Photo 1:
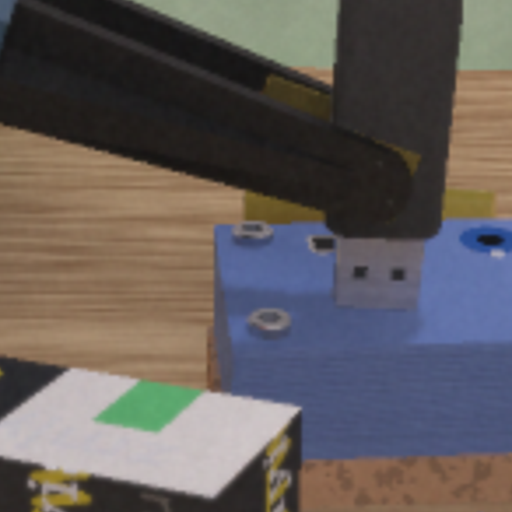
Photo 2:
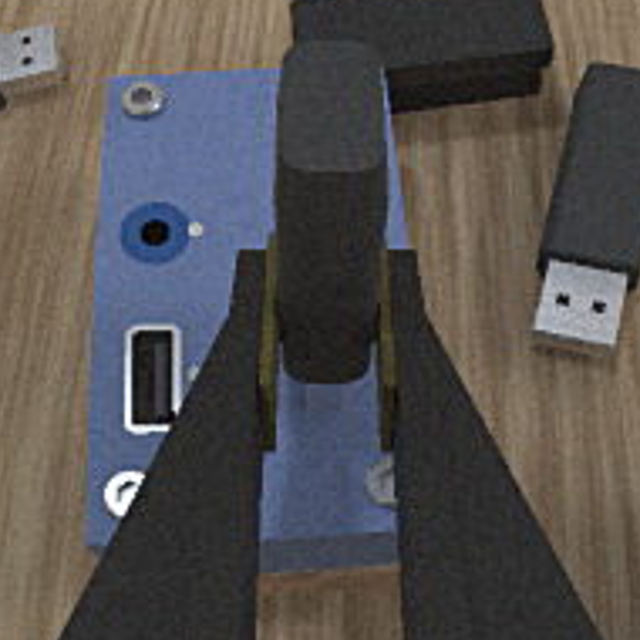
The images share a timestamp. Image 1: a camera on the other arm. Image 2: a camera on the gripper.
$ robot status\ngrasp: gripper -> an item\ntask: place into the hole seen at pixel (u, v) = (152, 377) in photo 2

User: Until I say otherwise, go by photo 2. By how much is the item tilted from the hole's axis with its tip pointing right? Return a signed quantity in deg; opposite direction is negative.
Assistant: -1
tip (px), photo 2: [324, 367]
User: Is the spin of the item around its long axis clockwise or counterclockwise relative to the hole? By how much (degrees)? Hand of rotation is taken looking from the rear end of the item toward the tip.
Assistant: clockwise, 4°
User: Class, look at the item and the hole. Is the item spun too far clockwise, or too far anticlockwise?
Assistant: clockwise
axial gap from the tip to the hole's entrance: 0 mm
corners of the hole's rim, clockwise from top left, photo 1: [311, 237], [394, 235], [400, 249], [315, 251]
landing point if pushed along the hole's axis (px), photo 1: [374, 304]
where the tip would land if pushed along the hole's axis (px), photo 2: [324, 368]
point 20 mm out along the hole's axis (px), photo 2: [124, 302]
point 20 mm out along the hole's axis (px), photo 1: [360, 118]
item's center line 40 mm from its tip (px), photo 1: [398, 29]
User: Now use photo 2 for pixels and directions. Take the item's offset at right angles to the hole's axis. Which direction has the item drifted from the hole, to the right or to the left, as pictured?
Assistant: It has drifted to the right.
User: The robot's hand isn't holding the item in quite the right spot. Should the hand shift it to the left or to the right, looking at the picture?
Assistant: It should shift it to the left.
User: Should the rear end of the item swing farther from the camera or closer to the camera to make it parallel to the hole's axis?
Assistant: closer
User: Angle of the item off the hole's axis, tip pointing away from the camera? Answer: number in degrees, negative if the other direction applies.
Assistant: -2
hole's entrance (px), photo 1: [355, 243]
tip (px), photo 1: [374, 302]
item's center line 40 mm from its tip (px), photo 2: [330, 171]
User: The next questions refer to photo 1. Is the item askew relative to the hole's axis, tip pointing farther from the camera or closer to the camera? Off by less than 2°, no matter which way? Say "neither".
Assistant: neither
